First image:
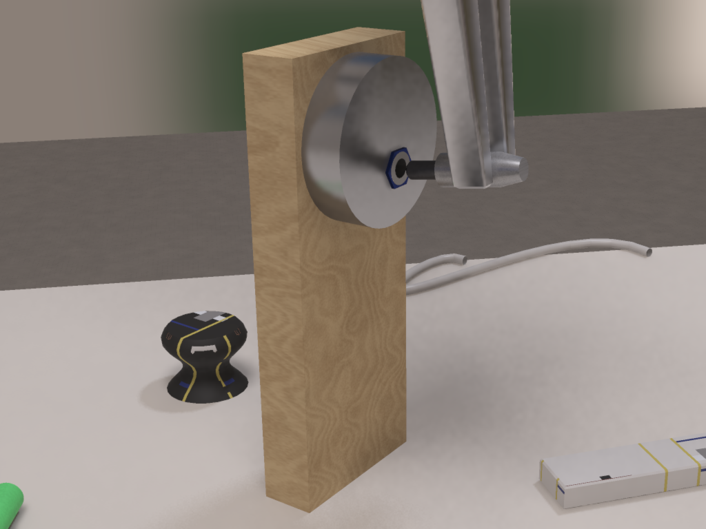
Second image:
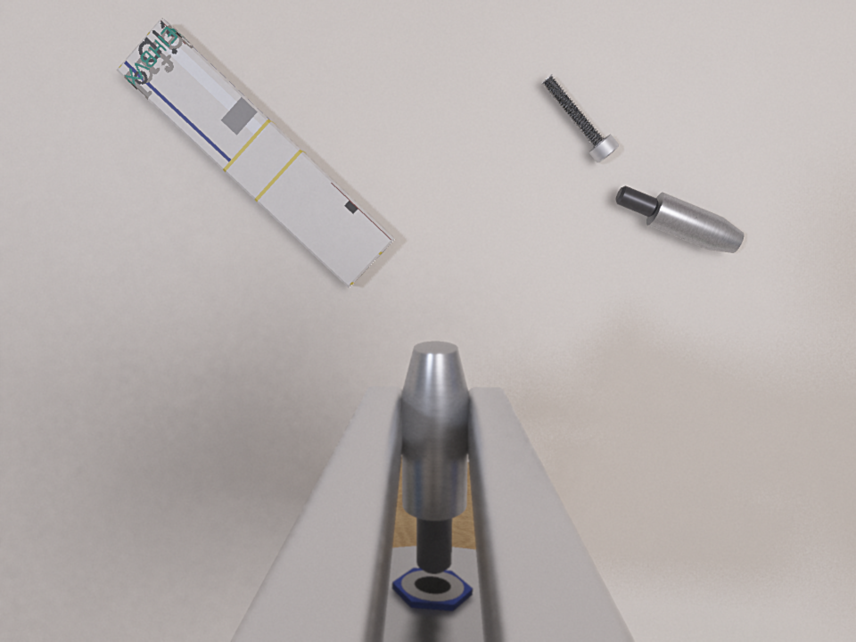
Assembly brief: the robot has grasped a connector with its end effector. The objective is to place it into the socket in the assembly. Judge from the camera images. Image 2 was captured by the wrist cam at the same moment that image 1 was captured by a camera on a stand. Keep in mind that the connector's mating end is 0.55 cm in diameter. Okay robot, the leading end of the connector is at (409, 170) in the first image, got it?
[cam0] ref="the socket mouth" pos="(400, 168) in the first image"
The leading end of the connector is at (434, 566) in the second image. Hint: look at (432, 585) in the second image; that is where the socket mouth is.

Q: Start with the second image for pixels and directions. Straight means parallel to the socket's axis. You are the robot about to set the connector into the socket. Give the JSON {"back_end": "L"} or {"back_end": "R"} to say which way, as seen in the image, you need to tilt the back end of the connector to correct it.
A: {"back_end": "R"}
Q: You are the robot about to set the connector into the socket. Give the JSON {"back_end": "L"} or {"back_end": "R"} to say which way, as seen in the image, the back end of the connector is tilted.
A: {"back_end": "L"}
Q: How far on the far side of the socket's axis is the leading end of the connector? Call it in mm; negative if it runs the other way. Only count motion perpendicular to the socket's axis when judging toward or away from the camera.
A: 0.1
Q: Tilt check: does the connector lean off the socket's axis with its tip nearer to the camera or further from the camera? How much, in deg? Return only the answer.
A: further, 8°
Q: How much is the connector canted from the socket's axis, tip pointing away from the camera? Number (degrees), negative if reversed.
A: 8
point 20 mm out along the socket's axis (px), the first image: (459, 178)
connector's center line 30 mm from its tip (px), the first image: (503, 169)
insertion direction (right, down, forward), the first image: [-0.81, -0.19, 0.56]
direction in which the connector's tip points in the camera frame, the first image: [-0.84, -0.04, 0.54]
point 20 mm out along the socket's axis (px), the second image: (443, 462)
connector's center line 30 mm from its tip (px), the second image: (435, 387)
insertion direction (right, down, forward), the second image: [-0.08, 0.99, 0.14]
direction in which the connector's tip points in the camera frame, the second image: [0.00, 0.96, 0.27]
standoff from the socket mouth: 3.0 mm
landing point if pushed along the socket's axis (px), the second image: (432, 584)
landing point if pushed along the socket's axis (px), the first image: (400, 168)
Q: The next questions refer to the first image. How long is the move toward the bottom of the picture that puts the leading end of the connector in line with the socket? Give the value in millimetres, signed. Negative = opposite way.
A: -0.1
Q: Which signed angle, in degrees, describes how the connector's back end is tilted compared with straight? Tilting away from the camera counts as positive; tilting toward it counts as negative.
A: +2°
